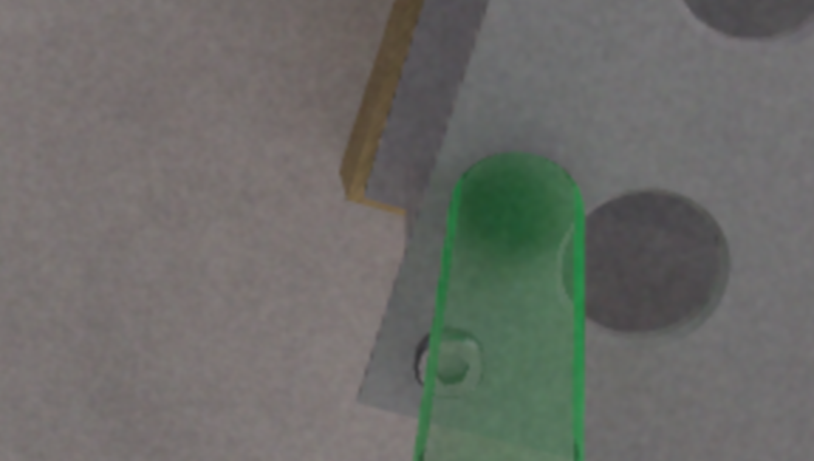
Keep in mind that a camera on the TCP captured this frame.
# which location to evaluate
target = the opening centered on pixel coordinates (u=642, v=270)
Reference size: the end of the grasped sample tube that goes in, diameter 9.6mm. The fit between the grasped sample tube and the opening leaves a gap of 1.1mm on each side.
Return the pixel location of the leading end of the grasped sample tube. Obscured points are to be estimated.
[516, 206]
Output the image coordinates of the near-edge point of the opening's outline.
[625, 198]
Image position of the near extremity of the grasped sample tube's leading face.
[501, 153]
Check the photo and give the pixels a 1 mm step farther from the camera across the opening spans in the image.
12.5
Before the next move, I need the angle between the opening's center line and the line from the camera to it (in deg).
25°
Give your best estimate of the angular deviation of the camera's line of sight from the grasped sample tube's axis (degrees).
27°
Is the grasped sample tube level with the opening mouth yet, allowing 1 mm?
yes
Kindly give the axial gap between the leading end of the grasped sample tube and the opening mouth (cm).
0.08 cm
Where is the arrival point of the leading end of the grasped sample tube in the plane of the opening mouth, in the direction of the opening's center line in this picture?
[516, 202]
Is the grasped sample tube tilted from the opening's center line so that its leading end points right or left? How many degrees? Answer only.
right, 7°
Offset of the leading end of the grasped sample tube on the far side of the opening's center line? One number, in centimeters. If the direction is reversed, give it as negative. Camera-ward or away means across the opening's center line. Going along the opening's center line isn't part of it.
-0.76
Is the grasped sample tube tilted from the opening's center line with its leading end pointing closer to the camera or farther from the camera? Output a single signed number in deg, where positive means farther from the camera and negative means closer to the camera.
-4
